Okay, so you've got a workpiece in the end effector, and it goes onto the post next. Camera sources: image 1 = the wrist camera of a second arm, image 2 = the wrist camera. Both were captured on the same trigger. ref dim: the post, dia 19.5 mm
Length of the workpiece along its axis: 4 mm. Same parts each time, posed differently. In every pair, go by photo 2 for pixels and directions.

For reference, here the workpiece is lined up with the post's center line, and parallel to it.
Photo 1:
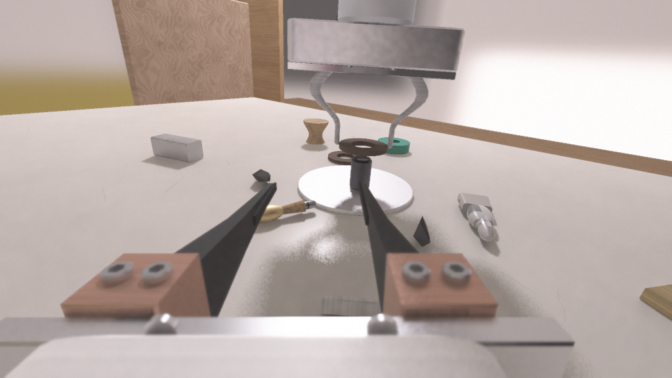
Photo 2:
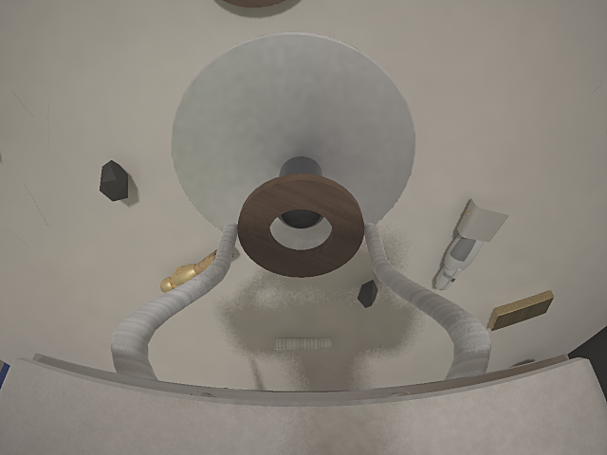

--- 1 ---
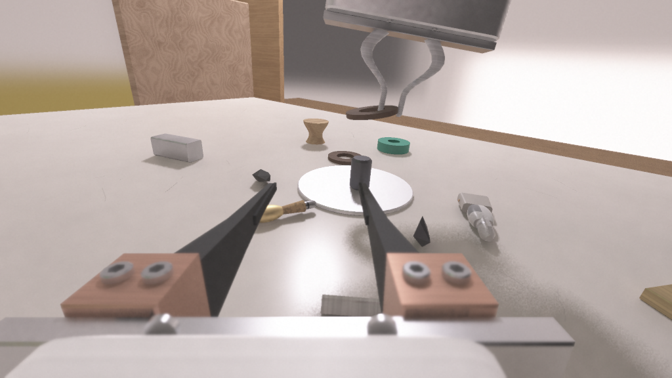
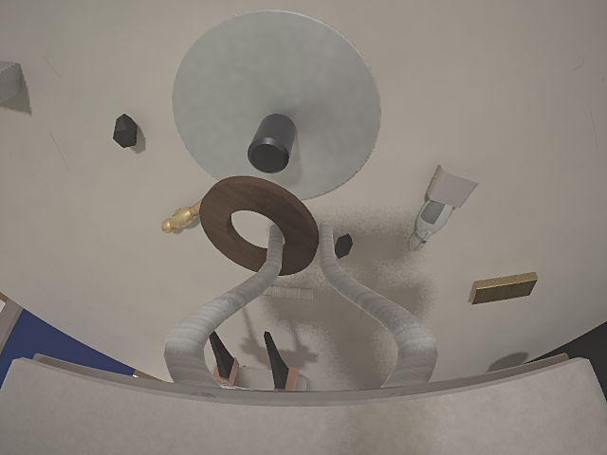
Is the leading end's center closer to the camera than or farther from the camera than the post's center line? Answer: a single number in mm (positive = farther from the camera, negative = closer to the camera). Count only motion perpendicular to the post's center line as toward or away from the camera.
+1.4

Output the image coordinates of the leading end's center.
[259, 226]

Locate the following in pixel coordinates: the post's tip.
[267, 158]

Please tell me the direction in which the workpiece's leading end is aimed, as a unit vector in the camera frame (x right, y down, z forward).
[0.27, -0.67, 0.69]

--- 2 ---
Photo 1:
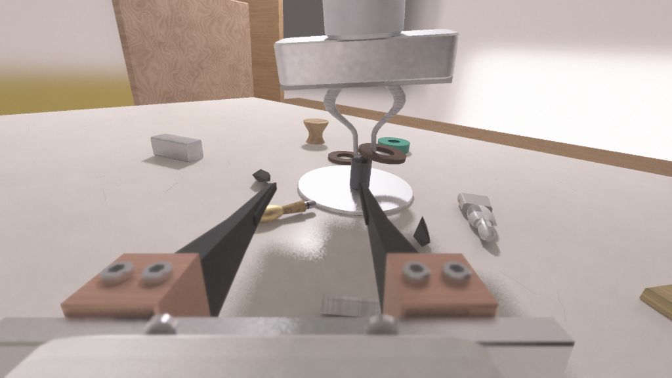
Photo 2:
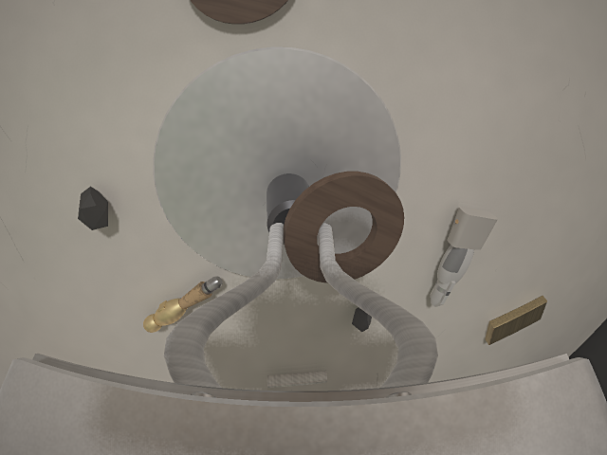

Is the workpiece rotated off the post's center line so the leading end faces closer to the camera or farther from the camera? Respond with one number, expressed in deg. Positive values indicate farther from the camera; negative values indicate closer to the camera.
-3

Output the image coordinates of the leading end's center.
[343, 228]

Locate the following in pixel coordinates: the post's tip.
[293, 226]

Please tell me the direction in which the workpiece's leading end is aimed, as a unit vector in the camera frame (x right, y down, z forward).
[-0.22, -0.52, 0.83]

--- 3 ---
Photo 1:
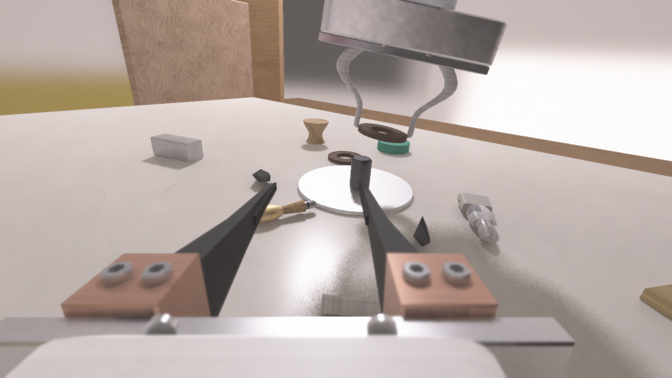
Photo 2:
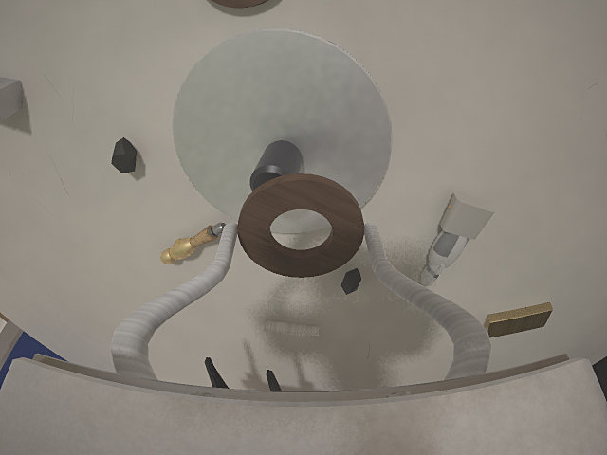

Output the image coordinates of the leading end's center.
[300, 227]

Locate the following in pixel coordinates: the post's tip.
[270, 187]

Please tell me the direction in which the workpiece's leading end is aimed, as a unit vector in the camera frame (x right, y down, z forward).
[-0.01, -0.64, 0.77]
